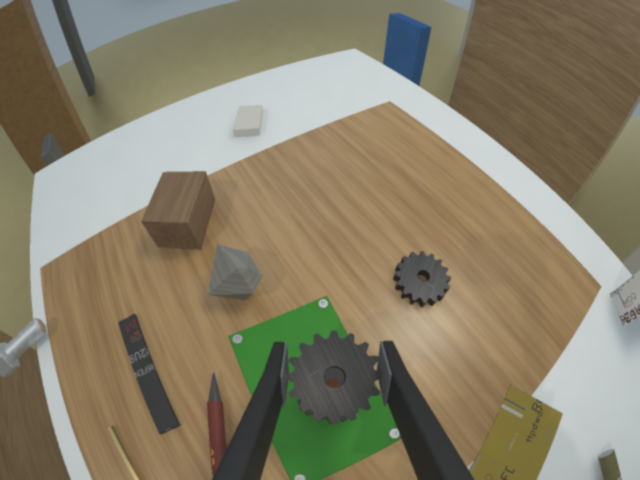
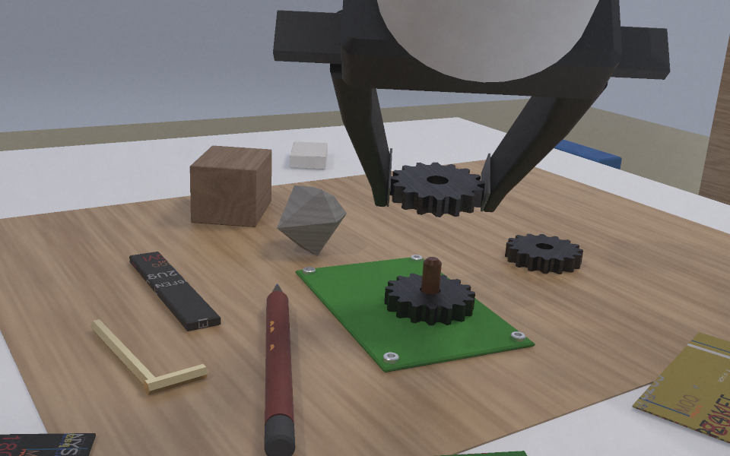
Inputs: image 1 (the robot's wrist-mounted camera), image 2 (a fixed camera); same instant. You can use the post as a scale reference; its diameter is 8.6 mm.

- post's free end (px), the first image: (332, 385)
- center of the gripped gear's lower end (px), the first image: (333, 377)
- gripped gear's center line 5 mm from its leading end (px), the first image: (334, 377)
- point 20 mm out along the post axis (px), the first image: (334, 379)
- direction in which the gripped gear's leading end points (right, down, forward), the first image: [0.00, 0.47, 0.88]
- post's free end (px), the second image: (432, 258)
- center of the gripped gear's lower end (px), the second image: (436, 196)
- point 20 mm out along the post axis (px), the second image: (436, 218)
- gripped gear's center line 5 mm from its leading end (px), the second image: (436, 186)
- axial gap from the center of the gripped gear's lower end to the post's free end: 30.5 mm
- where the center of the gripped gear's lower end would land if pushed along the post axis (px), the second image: (430, 259)
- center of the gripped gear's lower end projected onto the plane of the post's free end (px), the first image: (330, 387)
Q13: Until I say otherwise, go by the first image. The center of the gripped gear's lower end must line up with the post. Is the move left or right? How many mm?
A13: right, 1.0 mm
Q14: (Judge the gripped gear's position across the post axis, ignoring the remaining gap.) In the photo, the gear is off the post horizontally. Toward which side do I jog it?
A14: The right side
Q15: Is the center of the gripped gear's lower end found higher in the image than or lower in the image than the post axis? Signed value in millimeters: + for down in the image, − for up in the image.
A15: 1.1
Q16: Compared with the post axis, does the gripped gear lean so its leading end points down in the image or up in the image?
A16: up
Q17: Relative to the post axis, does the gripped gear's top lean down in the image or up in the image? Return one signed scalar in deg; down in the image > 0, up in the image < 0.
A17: 8
